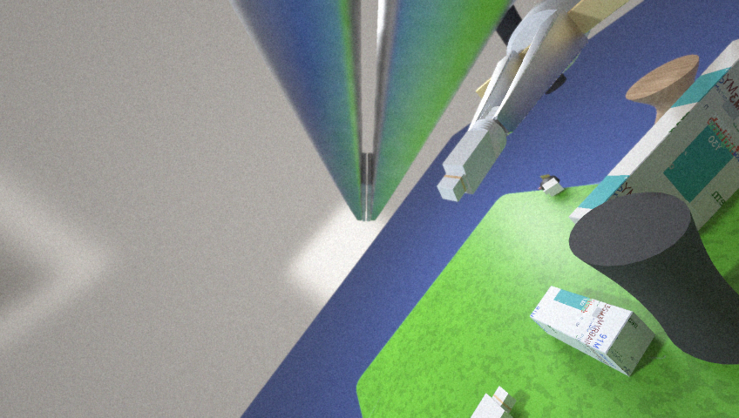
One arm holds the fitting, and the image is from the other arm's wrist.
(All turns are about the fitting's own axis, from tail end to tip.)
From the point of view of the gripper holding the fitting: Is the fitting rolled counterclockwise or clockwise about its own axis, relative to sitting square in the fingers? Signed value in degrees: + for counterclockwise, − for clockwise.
30

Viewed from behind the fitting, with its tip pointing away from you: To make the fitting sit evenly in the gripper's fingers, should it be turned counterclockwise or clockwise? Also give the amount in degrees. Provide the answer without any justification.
Clockwise, 30°

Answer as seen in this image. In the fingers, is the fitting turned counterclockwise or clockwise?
Clockwise
